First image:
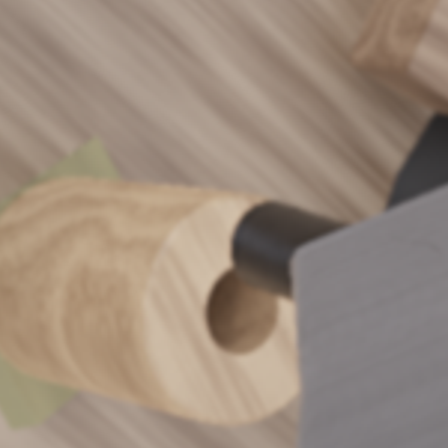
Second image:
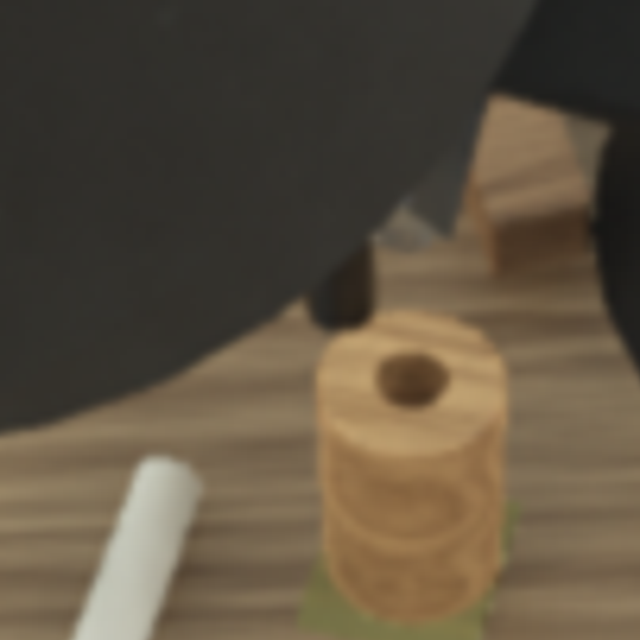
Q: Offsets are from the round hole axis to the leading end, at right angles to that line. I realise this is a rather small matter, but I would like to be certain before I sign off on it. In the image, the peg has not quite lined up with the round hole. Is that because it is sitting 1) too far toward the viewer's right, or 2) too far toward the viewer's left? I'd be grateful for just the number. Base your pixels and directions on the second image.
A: 2

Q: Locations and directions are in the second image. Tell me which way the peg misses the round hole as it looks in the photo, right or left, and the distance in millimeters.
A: Left, 6.7 millimeters

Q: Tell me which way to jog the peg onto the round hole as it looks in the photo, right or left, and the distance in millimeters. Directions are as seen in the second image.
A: Right, 6.7 millimeters

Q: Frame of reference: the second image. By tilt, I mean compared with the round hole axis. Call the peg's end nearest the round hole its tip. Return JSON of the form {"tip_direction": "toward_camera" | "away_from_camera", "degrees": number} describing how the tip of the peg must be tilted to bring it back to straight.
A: {"tip_direction": "toward_camera", "degrees": 8}

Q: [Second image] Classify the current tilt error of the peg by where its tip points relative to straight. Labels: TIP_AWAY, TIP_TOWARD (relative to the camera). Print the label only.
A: TIP_AWAY

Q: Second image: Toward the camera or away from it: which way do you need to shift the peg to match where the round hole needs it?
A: Toward

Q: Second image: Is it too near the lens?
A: No

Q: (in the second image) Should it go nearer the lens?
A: Yes
